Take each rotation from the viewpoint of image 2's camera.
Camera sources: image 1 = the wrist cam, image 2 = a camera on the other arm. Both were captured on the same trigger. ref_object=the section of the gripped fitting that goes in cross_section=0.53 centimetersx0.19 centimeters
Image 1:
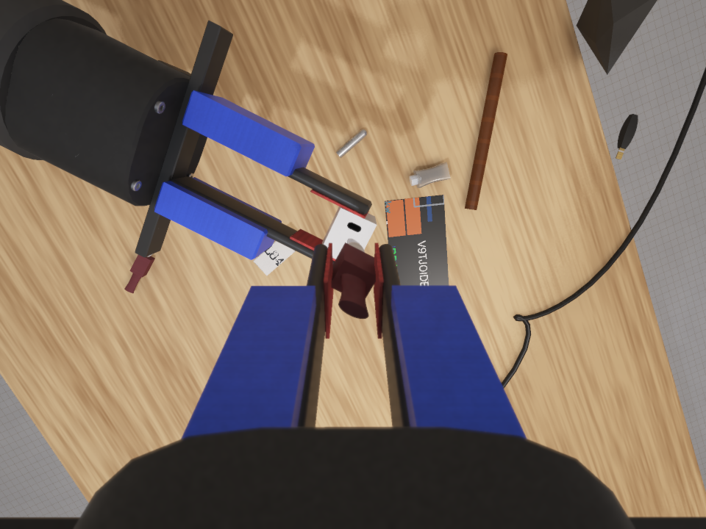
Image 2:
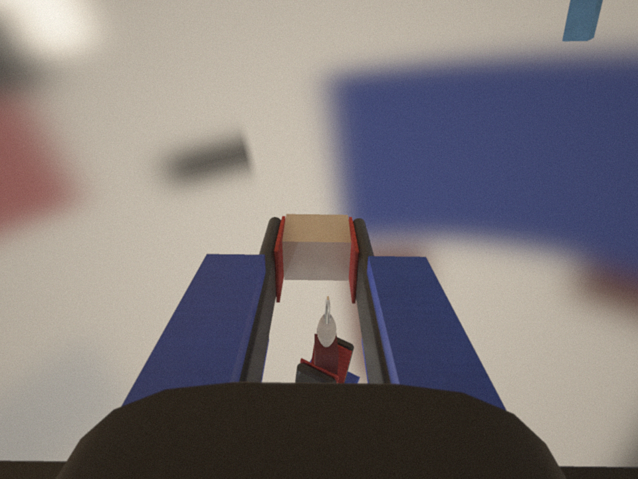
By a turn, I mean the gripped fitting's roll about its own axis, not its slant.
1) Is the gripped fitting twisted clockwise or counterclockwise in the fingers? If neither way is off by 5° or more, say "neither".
Counterclockwise
